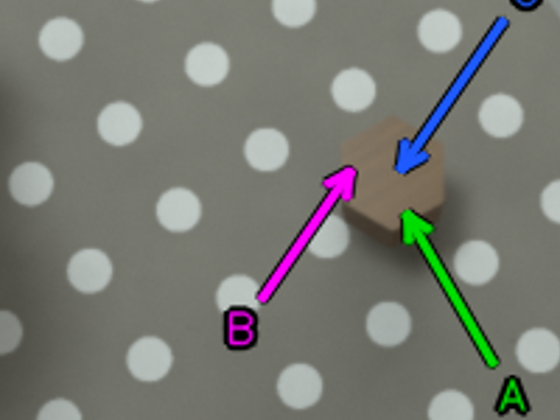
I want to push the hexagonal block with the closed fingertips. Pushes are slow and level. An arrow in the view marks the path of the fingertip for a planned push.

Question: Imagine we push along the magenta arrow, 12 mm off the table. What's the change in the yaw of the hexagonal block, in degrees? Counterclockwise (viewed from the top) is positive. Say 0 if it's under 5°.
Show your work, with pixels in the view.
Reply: The push goes from [262, 298] to [350, 171].
In the view, it goes mostly up.
The center of mass is at [391, 183].
The push's line passes left of the center of mass.
Pushing up, left of the center of mass, turns it clockwise.
Answer: -43
